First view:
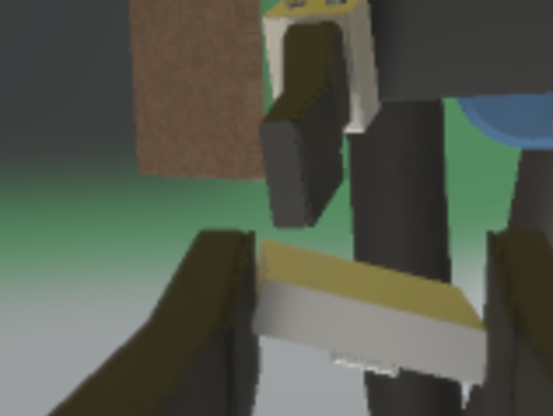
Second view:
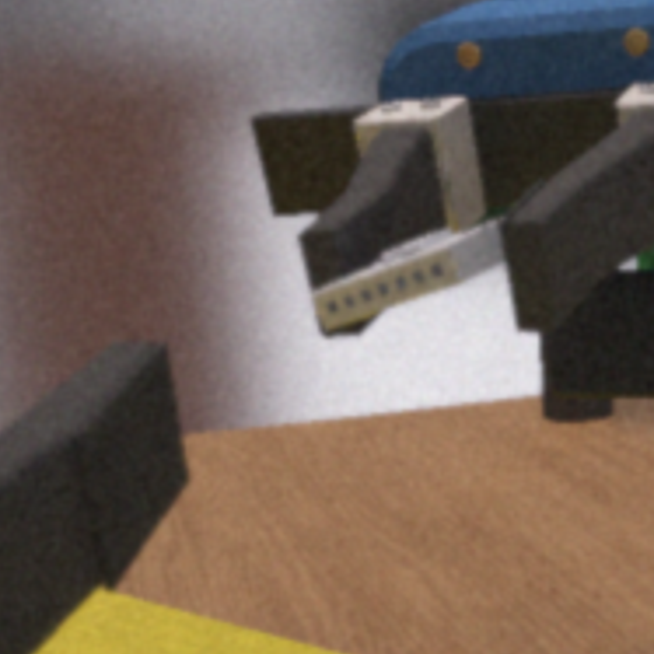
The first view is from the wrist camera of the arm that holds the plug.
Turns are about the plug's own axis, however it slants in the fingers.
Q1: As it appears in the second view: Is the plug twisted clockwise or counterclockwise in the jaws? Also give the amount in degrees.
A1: 17° counterclockwise

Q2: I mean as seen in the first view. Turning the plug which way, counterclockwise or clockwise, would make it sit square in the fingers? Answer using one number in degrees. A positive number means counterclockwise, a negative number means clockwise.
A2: 17

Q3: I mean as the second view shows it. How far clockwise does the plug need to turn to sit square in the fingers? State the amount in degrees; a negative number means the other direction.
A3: 17
